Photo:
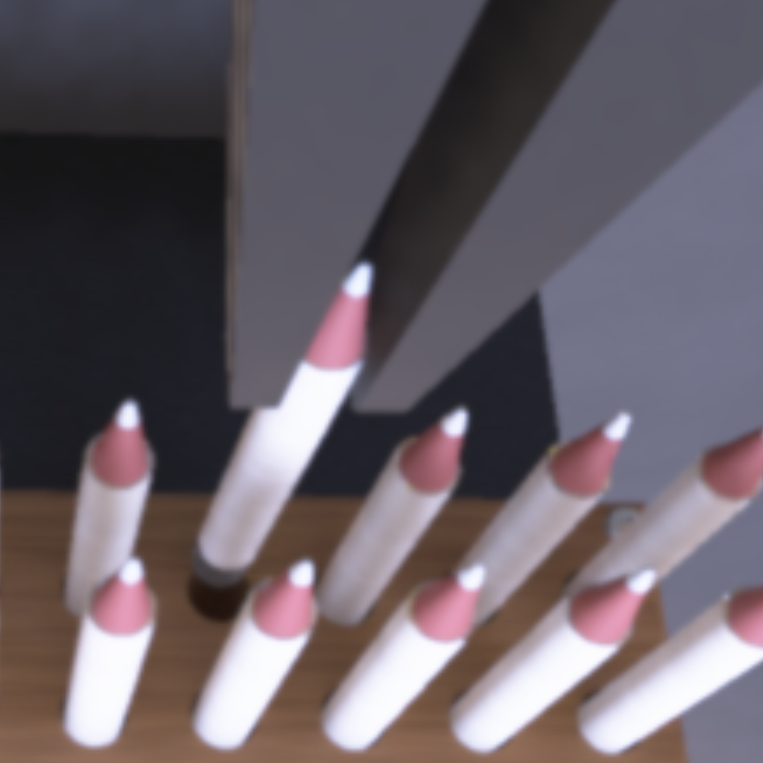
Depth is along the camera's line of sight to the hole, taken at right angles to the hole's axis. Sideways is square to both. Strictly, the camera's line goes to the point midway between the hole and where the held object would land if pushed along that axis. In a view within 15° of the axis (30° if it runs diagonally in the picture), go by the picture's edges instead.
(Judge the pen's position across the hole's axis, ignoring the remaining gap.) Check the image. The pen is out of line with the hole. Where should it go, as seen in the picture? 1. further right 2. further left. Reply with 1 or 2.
1

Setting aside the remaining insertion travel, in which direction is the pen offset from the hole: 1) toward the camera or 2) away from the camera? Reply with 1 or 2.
2

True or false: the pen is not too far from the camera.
False

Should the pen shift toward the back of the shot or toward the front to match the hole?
Toward the front

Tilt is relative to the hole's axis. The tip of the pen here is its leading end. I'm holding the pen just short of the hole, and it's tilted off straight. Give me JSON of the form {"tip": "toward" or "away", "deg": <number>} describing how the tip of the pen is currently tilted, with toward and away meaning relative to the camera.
{"tip": "away", "deg": 3}

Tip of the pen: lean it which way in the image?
Right

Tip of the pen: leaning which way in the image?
Left

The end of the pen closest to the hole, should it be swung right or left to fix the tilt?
It should be swung right.
